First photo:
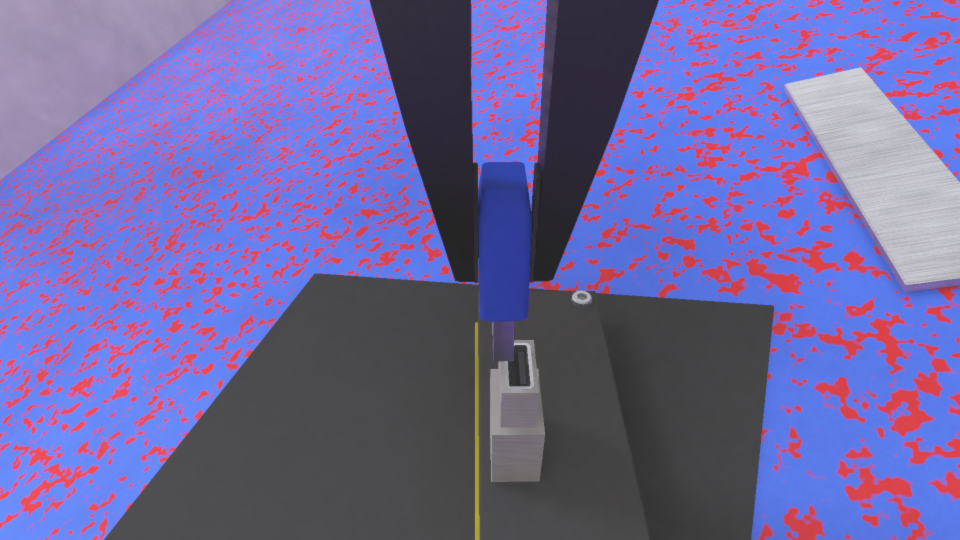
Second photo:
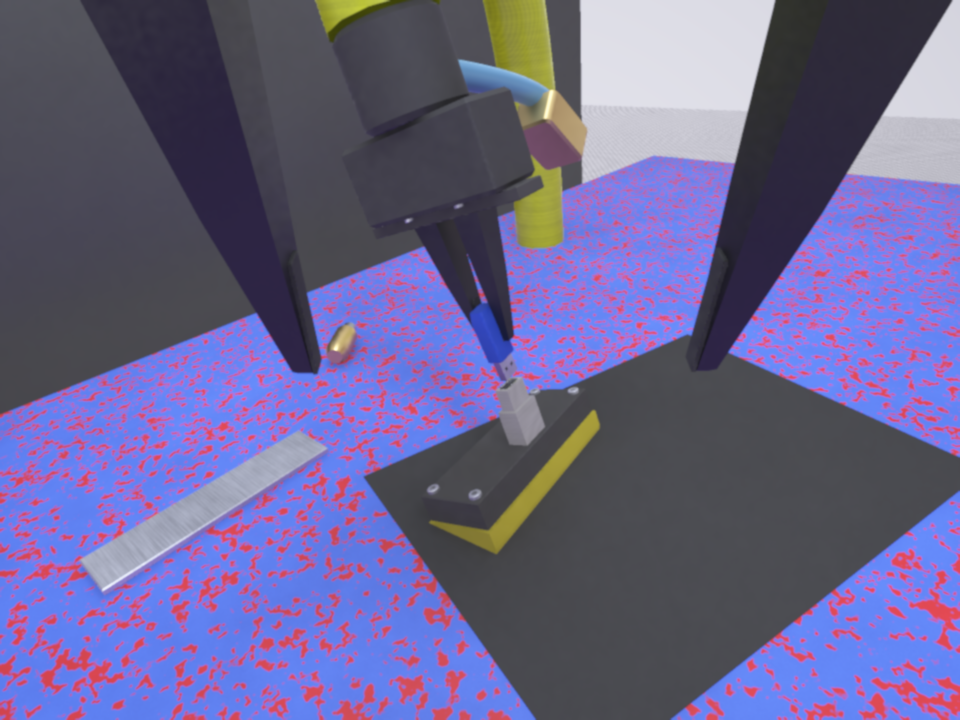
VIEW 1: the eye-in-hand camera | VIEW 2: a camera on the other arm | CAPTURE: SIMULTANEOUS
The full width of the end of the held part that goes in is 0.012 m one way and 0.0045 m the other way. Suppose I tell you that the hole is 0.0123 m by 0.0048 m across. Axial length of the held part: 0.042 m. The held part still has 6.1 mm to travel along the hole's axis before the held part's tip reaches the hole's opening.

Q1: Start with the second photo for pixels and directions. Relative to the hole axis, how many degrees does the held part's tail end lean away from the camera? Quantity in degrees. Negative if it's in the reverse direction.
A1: -5

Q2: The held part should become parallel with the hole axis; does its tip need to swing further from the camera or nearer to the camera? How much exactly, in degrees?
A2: Nearer, 5°

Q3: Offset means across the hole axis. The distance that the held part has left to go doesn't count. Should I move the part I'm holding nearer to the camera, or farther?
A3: I should move it farther.

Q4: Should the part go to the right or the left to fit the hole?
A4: It should go to the left.

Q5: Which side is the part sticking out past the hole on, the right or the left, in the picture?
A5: right
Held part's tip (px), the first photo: (502, 343)
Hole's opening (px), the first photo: (518, 365)
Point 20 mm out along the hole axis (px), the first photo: (522, 302)
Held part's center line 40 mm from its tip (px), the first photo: (504, 183)
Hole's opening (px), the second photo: (508, 383)
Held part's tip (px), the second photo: (509, 375)
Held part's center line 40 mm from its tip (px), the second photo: (481, 311)
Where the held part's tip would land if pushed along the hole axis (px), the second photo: (513, 384)
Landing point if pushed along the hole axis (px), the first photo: (501, 361)
